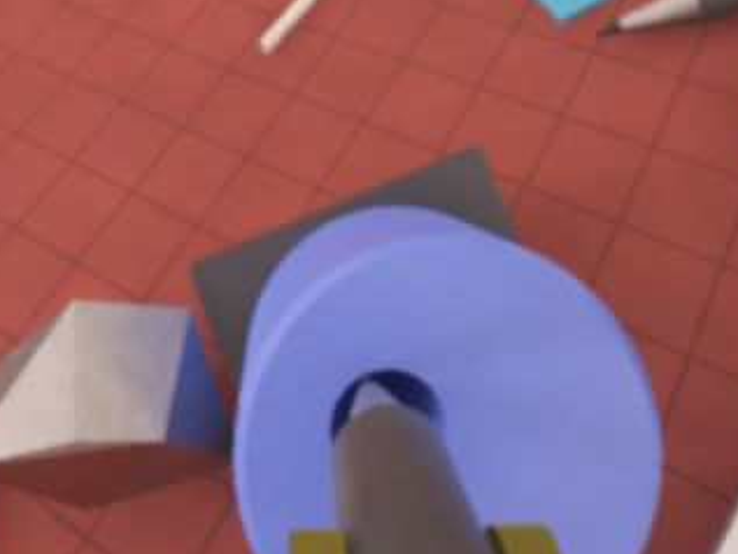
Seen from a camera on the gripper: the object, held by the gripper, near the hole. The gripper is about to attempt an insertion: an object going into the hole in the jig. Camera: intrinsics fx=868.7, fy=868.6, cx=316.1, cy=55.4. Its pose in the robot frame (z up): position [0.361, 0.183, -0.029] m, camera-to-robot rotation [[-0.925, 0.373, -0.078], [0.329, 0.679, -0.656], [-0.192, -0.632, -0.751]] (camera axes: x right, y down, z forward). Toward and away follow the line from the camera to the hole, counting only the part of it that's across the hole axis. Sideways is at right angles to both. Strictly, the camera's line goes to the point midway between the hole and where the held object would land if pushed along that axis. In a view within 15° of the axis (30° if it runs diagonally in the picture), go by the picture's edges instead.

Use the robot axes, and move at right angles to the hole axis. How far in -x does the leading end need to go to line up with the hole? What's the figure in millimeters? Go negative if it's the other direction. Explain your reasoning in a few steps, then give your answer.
Move right ≈ 0.5 mm, along [-1.00, 0.02, -0.01]
Move away from the camera ≈ 7.7 mm, along [0.02, 0.80, -0.60]
x: 0.5 × -1.0 + 7.7 × 0.02 = -0.3 mm
Answer: +0.3
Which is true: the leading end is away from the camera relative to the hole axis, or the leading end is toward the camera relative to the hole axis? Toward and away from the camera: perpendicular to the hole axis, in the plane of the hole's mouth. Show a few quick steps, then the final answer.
Leading end at (366, 380), hole at (388, 429)
Gap along the axis ≈ 0.6 mm
Pushed straight in, it lands at (366, 379)
Its miss has a component of 54.8 px toward the camera
Scale that way ≈ 7.14 px/mm
Offset = 54.8 / 7.14 = 7.7 mm
Answer: Toward
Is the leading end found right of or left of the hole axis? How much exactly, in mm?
0.5 mm left
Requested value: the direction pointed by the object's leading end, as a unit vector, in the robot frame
[-0.03, -0.64, -0.76]
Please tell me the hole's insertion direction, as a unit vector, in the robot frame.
[0.00, -0.60, -0.80]
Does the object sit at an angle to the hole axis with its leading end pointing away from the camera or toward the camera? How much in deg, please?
3° toward
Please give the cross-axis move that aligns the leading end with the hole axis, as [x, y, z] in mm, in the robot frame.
[-0.3, 6.2, -4.6]
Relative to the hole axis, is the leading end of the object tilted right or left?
Right
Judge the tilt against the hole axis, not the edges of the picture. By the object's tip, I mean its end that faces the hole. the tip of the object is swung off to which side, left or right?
right
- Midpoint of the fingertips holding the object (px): (411, 542)
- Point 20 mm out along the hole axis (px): (409, 484)
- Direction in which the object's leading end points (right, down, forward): [-0.04, 0.03, 1.00]
